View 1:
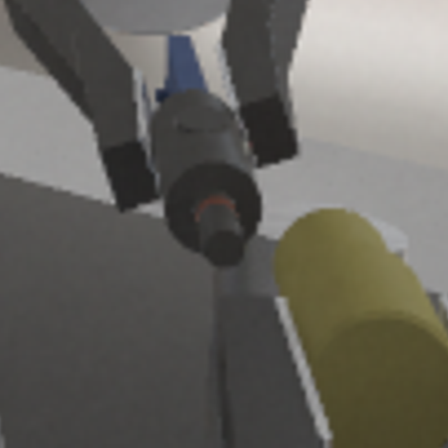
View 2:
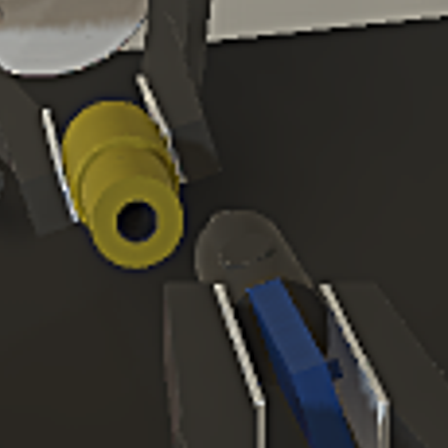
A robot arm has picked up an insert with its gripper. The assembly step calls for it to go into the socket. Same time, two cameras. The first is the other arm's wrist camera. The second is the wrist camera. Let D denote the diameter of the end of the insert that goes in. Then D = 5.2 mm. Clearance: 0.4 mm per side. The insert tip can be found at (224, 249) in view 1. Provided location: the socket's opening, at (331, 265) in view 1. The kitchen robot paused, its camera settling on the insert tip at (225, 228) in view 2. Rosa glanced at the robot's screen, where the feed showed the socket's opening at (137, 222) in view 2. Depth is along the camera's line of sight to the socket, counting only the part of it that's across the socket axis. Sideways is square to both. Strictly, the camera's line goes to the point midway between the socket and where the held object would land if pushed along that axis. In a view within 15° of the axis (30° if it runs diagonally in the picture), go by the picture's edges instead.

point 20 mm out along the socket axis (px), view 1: (297, 183)
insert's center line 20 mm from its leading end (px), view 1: (201, 162)
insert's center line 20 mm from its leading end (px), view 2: (262, 298)
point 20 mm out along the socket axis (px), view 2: (164, 298)
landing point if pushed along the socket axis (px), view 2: (214, 205)
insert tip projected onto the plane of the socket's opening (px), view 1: (233, 279)

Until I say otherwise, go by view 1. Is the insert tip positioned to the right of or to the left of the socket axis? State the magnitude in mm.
11.5 mm left

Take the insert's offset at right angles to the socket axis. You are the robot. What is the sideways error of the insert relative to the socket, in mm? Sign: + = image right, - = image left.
-11.5 mm

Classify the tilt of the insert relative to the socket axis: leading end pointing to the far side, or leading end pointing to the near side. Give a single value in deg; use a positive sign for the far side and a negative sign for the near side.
+4
